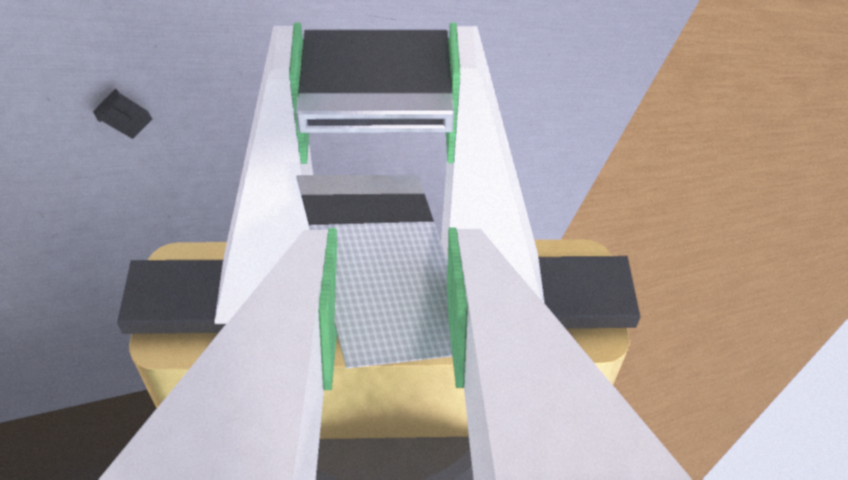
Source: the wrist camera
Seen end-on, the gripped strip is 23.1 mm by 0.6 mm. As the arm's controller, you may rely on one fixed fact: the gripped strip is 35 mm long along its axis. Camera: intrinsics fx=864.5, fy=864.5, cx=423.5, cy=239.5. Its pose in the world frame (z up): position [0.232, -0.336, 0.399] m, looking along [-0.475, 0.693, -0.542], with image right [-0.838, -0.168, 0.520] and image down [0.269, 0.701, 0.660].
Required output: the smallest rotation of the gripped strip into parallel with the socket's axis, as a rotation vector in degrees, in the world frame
[6, 16, -5]
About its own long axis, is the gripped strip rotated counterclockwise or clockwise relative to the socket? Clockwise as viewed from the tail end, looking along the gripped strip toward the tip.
Clockwise
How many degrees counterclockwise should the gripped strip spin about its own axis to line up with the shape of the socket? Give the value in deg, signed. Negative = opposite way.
20.6
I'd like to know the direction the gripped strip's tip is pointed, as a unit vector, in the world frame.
[-0.21, -0.23, -0.95]
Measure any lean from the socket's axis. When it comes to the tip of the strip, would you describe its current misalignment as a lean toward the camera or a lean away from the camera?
Toward
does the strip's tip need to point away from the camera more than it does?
yes
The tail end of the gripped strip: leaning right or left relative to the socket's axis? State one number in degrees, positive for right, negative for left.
15.2
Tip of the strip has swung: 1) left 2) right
1
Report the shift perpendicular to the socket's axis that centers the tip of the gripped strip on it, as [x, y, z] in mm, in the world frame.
[-1.8, -4.3, 1.5]
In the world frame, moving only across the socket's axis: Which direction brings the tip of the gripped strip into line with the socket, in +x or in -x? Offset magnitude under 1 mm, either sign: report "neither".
-x
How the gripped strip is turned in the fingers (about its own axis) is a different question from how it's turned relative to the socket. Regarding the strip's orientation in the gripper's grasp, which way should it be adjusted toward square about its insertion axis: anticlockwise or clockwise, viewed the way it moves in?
Anticlockwise
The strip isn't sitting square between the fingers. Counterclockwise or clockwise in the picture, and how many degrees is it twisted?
Clockwise, 21.9°
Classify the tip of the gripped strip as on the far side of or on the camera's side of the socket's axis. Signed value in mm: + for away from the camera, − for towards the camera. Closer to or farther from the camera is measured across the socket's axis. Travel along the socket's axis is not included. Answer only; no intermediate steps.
4.0
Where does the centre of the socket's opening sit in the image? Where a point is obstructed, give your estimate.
[375, 123]
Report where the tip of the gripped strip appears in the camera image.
[359, 175]
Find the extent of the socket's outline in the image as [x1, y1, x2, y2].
[306, 119, 444, 127]
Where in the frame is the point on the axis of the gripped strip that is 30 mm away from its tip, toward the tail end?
[405, 329]
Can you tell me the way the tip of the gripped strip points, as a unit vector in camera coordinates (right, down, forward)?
[-0.28, -0.84, 0.46]
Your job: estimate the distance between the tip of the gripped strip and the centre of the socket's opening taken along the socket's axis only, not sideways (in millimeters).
9.1 mm
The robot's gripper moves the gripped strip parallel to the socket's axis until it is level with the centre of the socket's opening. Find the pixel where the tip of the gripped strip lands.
[360, 139]
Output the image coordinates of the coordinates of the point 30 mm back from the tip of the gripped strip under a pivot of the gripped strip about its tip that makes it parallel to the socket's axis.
[355, 319]
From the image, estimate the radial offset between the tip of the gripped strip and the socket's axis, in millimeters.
4.8 mm
